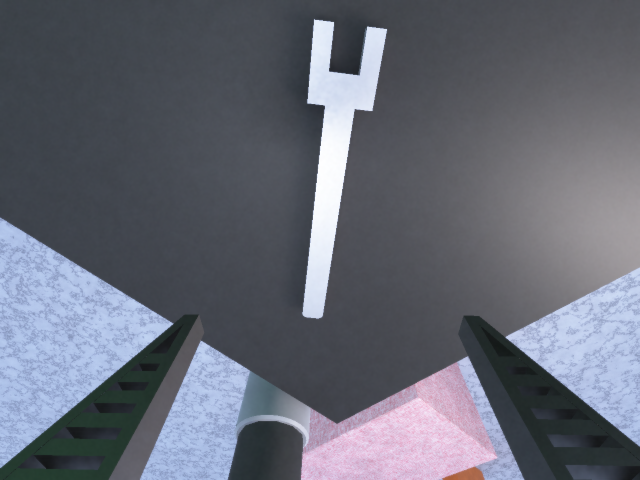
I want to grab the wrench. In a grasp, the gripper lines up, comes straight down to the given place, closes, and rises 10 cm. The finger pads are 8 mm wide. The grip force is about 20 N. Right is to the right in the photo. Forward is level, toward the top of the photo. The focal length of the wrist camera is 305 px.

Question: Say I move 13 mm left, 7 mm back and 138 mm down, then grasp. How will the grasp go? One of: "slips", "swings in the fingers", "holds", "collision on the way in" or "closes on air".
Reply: holds

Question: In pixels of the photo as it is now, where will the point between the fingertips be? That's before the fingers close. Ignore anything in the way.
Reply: [311, 189]

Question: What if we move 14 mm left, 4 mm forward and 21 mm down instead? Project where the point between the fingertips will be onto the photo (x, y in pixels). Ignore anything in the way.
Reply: [291, 274]

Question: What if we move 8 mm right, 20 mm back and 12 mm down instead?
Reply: [349, 340]

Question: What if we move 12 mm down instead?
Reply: [329, 298]

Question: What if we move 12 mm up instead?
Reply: [329, 356]

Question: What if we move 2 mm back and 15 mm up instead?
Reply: [329, 369]

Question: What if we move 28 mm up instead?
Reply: [329, 408]

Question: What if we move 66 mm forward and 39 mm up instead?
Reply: [340, 138]

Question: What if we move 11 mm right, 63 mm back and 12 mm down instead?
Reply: [351, 405]
